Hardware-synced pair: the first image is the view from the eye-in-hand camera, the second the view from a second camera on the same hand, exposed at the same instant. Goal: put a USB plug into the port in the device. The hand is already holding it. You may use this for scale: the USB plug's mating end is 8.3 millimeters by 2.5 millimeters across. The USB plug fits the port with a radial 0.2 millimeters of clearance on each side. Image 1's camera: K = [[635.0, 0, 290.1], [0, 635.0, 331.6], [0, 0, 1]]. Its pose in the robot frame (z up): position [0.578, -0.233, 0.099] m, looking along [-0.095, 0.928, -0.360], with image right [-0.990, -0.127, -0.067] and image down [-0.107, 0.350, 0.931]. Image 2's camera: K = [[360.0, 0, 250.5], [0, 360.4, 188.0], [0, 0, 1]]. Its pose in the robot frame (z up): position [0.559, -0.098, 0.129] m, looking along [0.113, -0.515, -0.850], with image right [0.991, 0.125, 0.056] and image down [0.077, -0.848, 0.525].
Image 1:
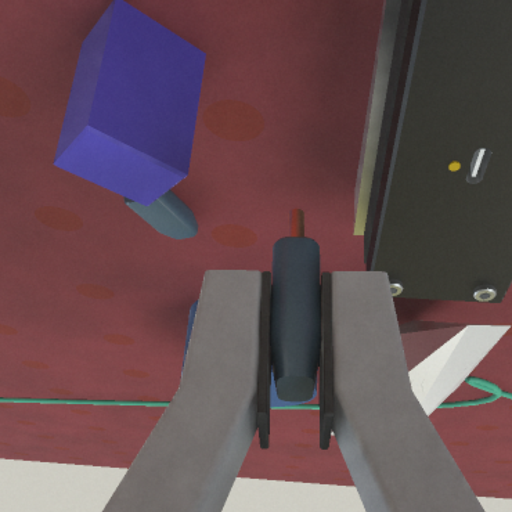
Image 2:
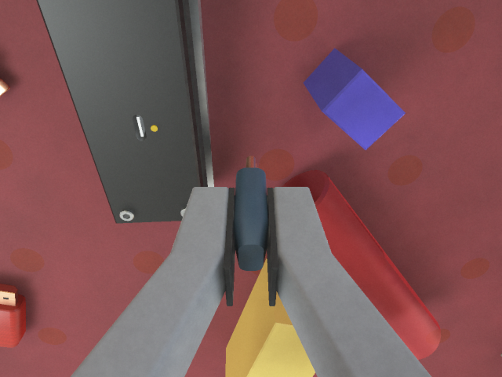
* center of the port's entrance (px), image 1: [478, 166]
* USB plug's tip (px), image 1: [296, 224]
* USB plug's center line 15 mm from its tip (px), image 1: [295, 301]
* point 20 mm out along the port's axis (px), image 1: [488, 255]
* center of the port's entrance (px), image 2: [139, 128]
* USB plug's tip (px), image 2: [250, 168]
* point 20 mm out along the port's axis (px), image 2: [125, 170]
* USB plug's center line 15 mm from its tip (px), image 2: [250, 207]
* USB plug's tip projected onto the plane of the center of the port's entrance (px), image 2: [247, 132]
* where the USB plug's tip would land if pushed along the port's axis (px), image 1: [302, 147]

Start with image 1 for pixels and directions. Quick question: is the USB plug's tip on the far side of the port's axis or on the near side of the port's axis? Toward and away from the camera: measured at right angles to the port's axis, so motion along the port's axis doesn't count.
near side

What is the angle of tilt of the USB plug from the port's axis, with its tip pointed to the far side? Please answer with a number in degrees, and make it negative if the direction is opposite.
-1

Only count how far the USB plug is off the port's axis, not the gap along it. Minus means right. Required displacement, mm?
-31.0 mm

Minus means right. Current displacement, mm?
31.0 mm

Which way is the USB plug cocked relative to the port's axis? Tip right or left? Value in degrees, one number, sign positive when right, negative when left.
-3

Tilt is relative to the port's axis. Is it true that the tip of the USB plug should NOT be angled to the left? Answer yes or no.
yes
